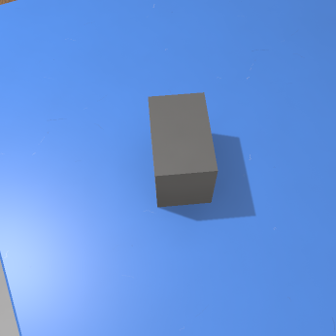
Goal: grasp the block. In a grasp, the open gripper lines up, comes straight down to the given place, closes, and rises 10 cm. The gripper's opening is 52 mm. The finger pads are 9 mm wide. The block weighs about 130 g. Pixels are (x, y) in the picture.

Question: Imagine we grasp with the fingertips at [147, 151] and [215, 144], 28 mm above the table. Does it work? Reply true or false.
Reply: true
